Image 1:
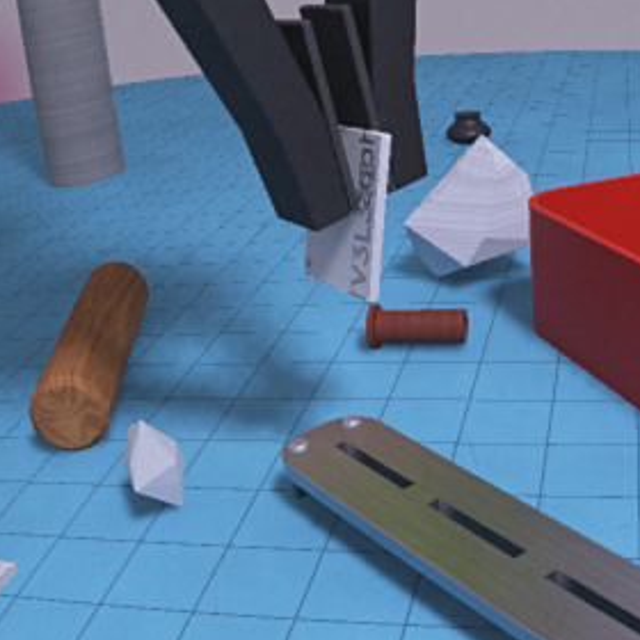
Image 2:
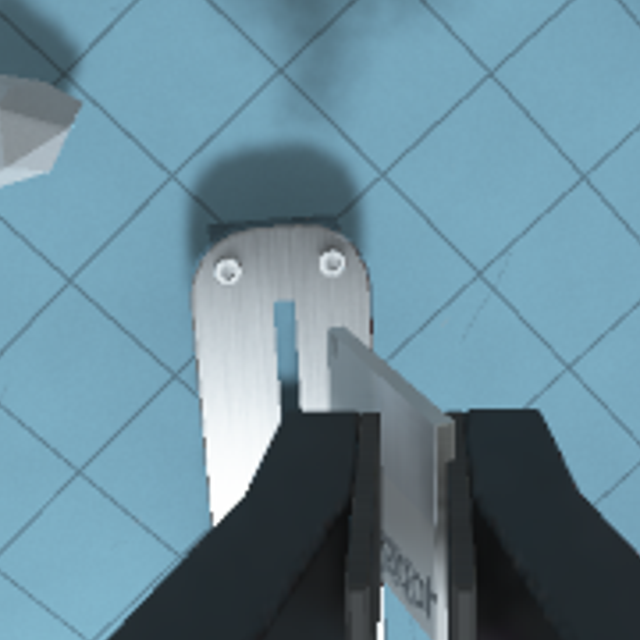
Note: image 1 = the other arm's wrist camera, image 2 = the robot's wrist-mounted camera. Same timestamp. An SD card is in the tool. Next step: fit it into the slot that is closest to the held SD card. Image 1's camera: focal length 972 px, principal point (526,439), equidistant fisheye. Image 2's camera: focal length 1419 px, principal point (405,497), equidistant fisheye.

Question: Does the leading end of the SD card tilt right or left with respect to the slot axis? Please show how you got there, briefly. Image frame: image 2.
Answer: Leading end at (338,424)
30 mm back along its center line: (437,529)
If it were straight, that would be at (376,538)
The difference has a component of 61.7 px right
At about 10.19 px/mm, that's 61.7 / 10.19 = 6.1 mm
Its rear end leans asin(6.1 / 30) = 12° that way, so its leading end points left
So: left

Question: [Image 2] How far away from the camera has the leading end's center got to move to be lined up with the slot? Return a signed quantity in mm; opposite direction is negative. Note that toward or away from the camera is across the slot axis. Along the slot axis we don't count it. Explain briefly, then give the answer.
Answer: Image 2: leading end at (338,424), slot at (289,384)
Image 1: leading end at (339,287), slot at (372,464)
Let g be the gap along the axis, d the offset away from image 2's camera, and s the offset to the right in image 2
s ≈ 4.5 mm
In image 2 it looks 6.0 mm out along the axis: 0.36 g + 0.93 d - 0.03 s = 6.0
In image 1 it looks 35.7 mm out along the axis: 0.85 g - 0.38 d + 0.36 s = 35.7
Solving: g = 36.7 mm, d = -7.6 mm
So: 7.6
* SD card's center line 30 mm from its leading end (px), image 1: (349,137)
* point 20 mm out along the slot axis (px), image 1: (361,379)
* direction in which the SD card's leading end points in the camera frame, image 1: [-0.11, 0.92, 0.38]
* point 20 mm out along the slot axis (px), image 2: (303,437)
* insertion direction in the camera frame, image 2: [-0.17, -0.42, 0.89]
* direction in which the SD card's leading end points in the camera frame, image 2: [-0.37, -0.39, 0.84]
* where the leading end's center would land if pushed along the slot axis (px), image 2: (306,327)
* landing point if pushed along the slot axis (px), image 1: (361,445)

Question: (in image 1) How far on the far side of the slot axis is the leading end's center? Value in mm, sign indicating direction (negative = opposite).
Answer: 8.5
